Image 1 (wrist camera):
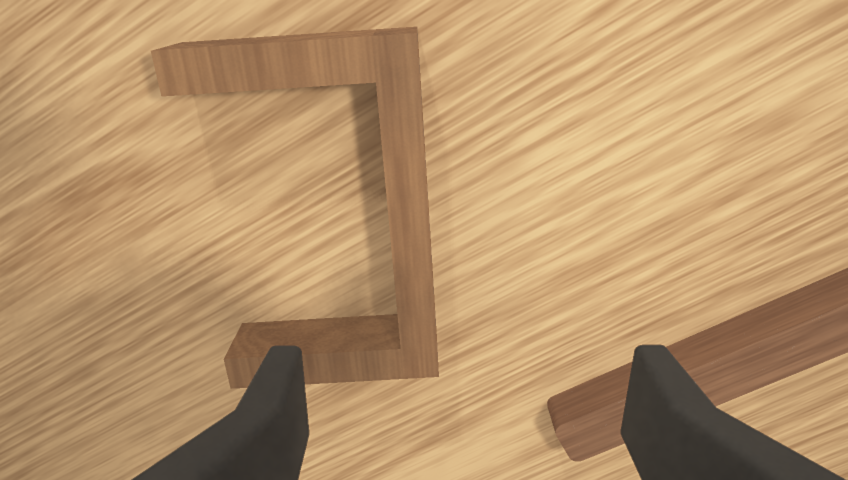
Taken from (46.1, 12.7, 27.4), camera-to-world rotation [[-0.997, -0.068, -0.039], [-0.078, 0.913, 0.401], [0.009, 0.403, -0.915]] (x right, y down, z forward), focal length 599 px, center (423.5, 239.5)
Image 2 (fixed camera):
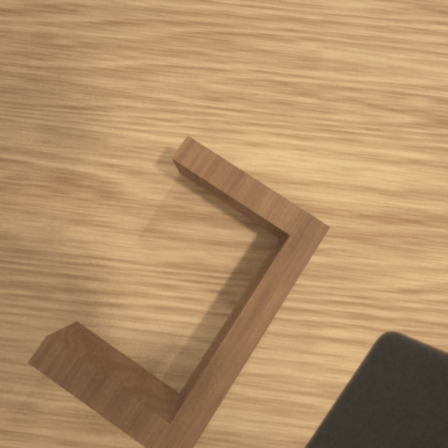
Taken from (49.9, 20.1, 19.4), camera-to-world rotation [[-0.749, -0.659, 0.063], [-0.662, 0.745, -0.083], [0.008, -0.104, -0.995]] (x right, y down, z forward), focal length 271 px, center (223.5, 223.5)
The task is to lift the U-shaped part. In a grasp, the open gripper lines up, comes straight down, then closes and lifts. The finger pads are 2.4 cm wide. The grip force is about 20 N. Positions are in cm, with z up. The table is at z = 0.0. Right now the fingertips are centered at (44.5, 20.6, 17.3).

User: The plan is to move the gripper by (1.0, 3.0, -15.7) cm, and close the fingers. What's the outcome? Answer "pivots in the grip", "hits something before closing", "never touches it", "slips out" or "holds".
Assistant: holds

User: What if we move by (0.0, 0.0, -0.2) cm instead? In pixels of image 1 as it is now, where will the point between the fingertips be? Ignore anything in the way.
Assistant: (466, 388)
